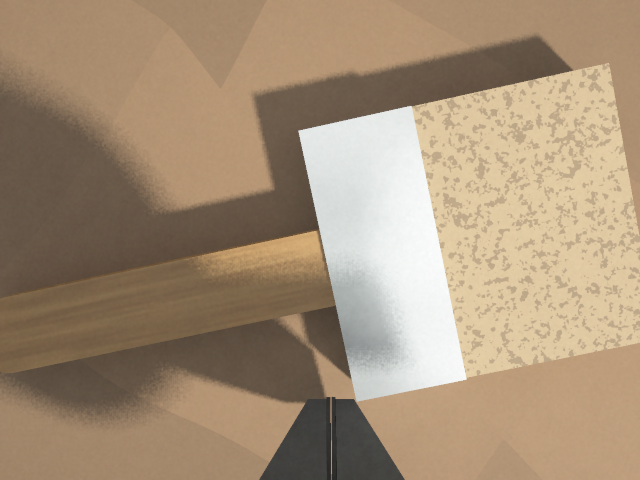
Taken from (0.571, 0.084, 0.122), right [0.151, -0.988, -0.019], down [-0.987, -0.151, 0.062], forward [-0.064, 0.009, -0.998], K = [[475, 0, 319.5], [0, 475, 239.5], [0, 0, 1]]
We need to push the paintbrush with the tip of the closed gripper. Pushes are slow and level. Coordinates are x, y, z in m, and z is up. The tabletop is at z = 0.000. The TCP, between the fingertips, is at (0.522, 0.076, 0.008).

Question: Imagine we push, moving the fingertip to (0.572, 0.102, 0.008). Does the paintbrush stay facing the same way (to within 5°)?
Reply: No
